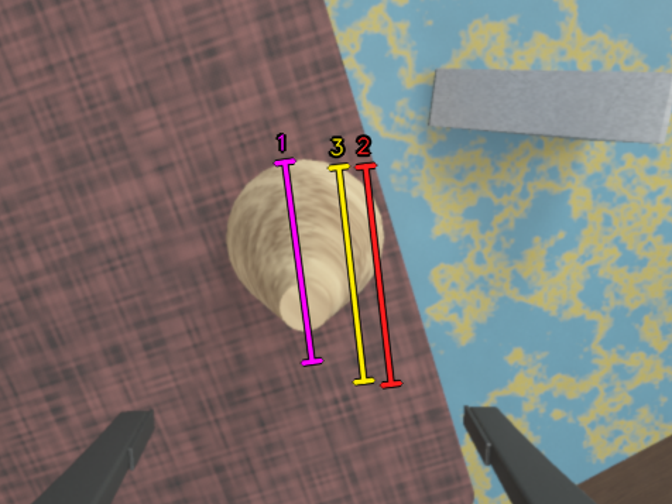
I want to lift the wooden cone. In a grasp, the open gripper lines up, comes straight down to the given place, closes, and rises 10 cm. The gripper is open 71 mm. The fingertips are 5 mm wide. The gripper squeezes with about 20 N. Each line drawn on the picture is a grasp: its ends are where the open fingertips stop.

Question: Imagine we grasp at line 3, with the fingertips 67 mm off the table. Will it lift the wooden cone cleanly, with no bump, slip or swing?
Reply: No
